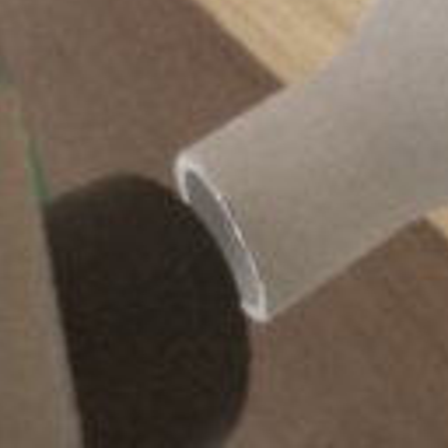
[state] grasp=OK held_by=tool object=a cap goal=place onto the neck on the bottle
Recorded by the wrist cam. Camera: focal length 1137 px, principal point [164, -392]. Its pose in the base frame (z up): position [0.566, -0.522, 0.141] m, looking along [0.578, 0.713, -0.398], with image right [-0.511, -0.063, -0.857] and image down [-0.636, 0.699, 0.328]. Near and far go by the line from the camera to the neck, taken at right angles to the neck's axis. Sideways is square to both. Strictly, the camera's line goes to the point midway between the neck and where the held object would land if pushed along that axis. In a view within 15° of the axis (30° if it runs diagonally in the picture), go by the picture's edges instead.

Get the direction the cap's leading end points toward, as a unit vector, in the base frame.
[0.05, 0.55, -0.83]
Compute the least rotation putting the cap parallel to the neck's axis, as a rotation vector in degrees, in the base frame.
[-34, 3, 0]
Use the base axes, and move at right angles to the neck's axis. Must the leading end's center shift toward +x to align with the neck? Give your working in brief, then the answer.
Move toward the bottom of the picture ≈ -1.5 mm, along [-0.98, 0.17, 0.00]
Move further from the camera ≈ 5.8 mm, along [0.17, 0.98, 0.00]
x: -1.5 × -0.98 + 5.8 × 0.17 = 2.5 mm
=> yes
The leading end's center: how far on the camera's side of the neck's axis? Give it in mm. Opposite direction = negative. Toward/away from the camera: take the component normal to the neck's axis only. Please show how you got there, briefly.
Leading end at [148, 311], neck at [219, 236]
Gap along the axis ≈ 8.0 mm
Pushed straight on, it lands at [245, 246]
Its miss has a component of 18.9 px nearer to the camera
Scale that way ≈ 3.26 px/mm
Offset = 18.9 / 3.26 = 5.8 mm
=> 5.8
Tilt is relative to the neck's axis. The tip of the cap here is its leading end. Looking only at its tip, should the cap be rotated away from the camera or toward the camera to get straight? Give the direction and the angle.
Toward the camera, 34°
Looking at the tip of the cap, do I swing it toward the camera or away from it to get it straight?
Toward
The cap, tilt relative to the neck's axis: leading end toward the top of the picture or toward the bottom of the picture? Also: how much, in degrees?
down, 3°
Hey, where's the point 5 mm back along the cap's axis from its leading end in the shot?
[97, 341]
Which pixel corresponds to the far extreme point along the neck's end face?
[204, 247]
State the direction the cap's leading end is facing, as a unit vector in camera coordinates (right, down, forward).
[0.65, 0.08, 0.75]
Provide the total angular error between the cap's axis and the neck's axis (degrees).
34°
